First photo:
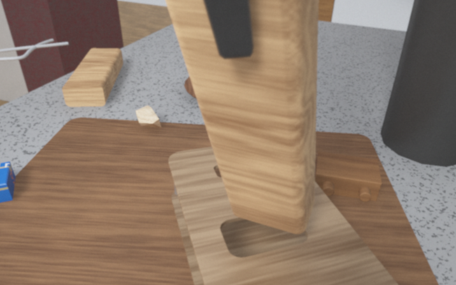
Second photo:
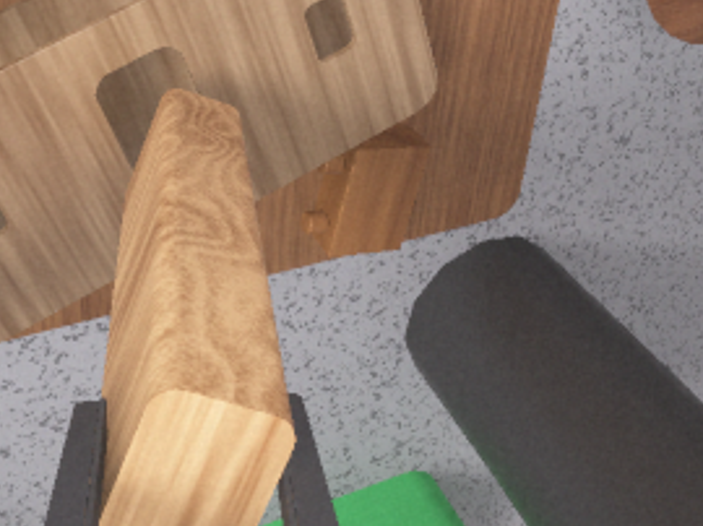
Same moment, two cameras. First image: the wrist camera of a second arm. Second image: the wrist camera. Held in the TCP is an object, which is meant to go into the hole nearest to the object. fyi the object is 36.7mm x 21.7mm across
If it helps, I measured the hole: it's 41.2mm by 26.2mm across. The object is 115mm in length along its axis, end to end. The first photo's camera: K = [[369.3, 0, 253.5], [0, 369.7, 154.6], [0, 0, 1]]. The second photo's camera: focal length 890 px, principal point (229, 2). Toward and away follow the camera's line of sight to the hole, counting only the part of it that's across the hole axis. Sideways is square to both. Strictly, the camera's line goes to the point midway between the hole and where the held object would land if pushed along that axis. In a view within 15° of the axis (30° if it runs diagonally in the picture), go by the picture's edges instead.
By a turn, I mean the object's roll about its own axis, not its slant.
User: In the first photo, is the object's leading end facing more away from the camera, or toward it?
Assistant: Away
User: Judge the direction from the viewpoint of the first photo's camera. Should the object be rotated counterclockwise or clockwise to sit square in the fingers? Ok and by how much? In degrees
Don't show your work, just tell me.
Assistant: Counterclockwise, 21 degrees
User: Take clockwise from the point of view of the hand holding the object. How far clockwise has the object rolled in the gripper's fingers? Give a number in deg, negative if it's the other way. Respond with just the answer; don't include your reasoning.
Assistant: 21
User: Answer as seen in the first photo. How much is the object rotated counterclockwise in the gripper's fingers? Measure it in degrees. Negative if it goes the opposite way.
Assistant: -21
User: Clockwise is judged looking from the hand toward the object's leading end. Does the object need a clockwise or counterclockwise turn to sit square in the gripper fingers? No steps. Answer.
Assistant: Counterclockwise
